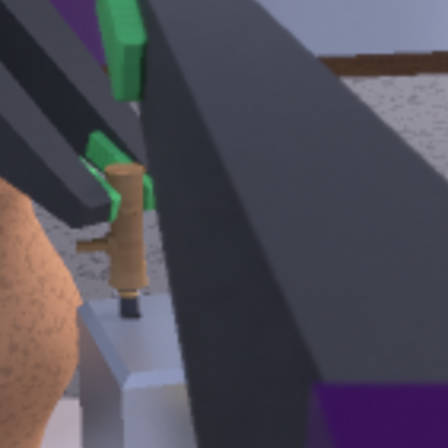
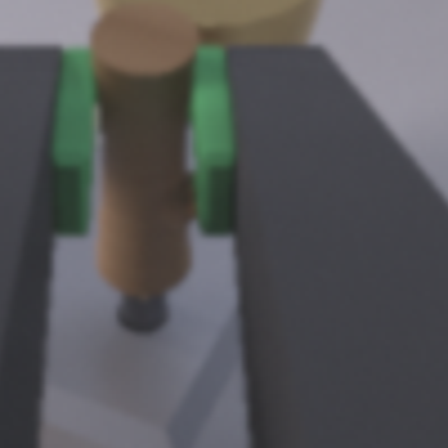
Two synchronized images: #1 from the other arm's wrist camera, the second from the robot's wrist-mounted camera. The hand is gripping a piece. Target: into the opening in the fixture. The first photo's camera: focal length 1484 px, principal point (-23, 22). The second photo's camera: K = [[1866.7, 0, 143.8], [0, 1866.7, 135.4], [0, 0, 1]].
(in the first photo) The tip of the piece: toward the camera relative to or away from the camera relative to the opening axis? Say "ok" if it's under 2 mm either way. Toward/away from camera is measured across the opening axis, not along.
ok
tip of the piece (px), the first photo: (129, 312)
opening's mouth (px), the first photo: (130, 315)
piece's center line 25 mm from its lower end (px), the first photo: (124, 181)
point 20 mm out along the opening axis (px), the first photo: (126, 210)
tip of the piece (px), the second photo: (144, 309)
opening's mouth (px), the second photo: (143, 311)
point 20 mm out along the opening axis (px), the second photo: (142, 121)
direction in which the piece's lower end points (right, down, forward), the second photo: [0.00, 0.71, 0.70]
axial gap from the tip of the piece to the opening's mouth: 0.05 cm
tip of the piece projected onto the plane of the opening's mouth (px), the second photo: (144, 314)
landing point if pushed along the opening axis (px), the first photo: (129, 315)
